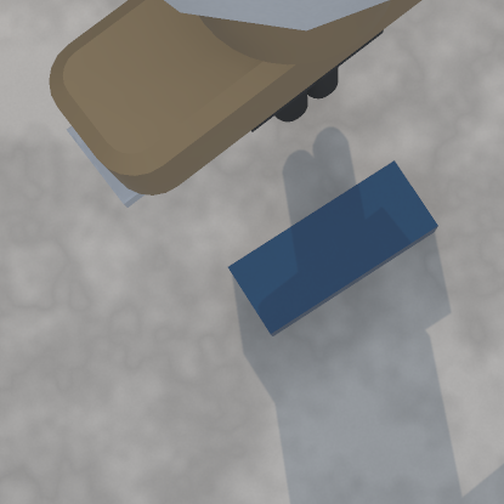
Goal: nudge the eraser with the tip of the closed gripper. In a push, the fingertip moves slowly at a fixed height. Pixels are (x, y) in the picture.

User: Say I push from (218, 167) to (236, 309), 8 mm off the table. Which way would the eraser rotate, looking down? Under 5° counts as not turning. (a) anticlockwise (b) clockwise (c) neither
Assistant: a
